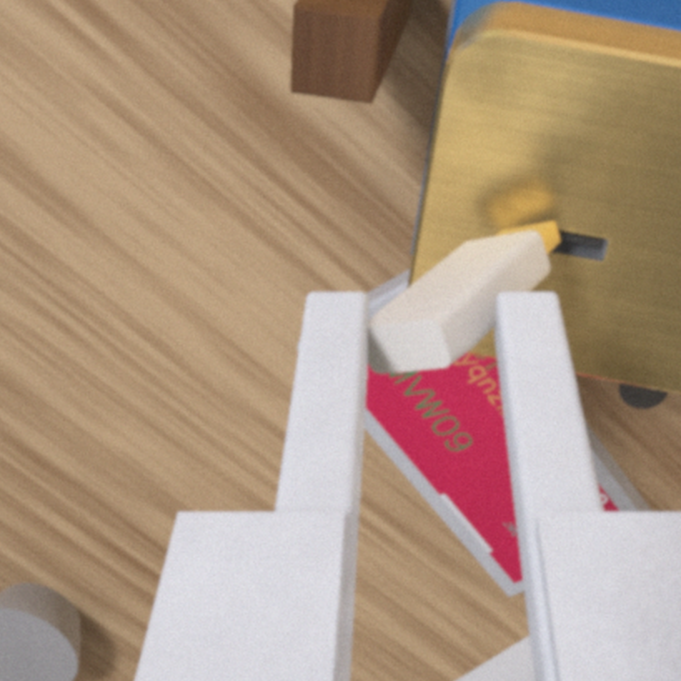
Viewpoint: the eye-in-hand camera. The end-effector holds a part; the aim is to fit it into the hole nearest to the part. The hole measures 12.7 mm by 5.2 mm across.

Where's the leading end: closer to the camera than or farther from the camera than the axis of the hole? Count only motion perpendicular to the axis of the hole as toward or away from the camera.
Closer

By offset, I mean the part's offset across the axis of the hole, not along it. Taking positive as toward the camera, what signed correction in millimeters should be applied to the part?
-3.1 mm

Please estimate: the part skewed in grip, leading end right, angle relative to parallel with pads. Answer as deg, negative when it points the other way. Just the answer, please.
29

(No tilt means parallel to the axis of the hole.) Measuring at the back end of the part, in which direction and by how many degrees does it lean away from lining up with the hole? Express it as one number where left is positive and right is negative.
+21°

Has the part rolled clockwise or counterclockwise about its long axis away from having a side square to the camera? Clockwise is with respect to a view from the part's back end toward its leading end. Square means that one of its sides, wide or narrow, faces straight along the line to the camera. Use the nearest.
Clockwise

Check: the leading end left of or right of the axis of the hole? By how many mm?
Left, 8.7 mm

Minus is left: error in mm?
-8.7 mm

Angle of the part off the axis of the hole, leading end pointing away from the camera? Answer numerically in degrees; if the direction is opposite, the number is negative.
5

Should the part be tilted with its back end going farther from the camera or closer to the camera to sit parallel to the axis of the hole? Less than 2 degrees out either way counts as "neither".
Farther

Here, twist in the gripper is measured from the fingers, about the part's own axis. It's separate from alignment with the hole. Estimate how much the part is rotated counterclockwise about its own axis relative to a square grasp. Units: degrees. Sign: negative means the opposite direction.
21

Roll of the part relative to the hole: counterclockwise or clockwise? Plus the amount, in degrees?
Counterclockwise, 30 degrees

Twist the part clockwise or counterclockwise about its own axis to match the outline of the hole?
Clockwise

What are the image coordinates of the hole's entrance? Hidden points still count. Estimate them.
x=575, y=244

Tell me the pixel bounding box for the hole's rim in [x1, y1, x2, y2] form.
[541, 227, 609, 261]

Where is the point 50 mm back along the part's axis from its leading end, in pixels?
x=411, y=340

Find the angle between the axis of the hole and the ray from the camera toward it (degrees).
28 degrees

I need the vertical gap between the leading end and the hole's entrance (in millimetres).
2.3 mm

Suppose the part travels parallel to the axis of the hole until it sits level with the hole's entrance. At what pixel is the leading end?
x=531, y=230
